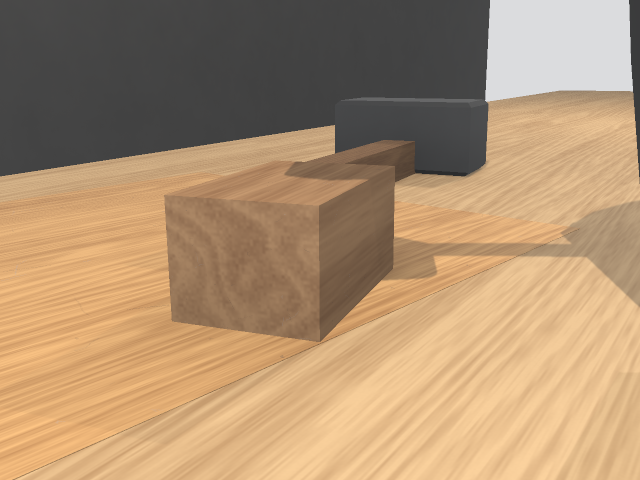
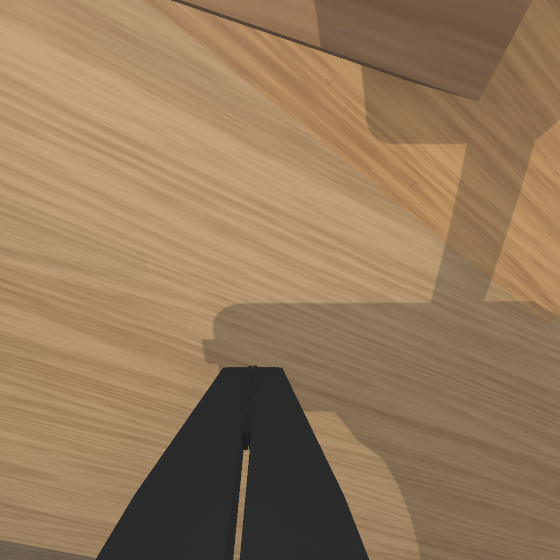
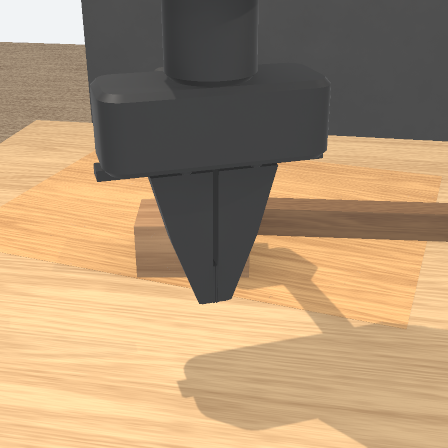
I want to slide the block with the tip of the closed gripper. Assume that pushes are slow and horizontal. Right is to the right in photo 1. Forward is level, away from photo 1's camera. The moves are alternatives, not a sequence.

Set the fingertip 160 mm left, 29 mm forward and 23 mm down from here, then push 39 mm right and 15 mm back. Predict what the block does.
It slides, and turns counterclockwise by about 15° (seen from above).

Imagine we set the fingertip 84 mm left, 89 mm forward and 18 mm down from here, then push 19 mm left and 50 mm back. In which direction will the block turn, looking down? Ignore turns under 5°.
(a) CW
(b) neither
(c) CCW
b

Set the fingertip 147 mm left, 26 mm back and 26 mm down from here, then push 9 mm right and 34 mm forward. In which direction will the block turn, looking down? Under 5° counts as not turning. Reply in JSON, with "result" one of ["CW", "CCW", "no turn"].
{"result": "CW"}
